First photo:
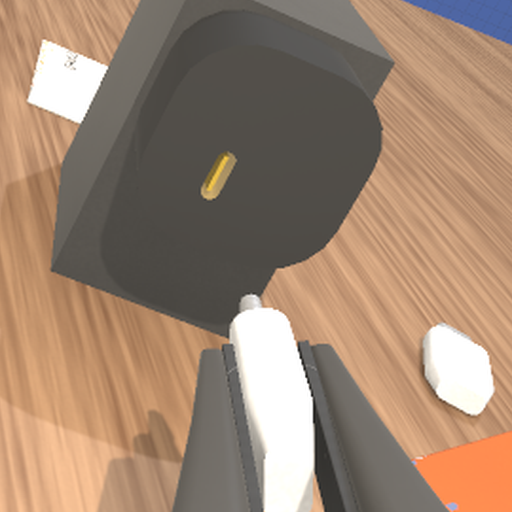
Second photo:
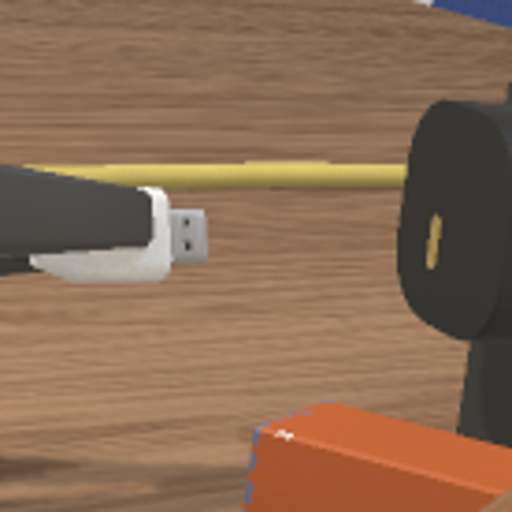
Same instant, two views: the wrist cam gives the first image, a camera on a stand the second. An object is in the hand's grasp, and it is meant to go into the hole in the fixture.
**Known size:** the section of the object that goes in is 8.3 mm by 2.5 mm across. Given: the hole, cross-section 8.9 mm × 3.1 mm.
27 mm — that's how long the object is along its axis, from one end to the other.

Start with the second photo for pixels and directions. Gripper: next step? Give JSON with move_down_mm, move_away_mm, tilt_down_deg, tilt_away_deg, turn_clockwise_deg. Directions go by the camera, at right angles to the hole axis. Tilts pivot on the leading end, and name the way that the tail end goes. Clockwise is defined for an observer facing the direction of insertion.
{"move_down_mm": 0.0, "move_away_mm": 0.1, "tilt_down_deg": 0, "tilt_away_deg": 1, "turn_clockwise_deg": 26}
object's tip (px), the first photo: (249, 321)
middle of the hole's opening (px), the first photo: (218, 175)
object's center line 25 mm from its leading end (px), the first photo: (285, 469)
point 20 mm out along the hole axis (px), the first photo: (231, 240)
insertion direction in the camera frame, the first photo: [-0.03, -0.33, 0.94]
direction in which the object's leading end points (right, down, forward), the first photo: [-0.05, -0.33, 0.94]
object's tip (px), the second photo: (204, 236)
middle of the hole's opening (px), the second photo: (433, 242)
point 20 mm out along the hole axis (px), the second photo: (321, 239)
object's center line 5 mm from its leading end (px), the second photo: (173, 235)
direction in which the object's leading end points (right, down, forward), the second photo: [0.80, 0.05, 0.60]
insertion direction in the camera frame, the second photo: [0.81, 0.05, 0.59]
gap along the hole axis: 40 mm
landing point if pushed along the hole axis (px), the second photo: (433, 241)
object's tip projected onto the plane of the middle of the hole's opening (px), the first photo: (218, 176)
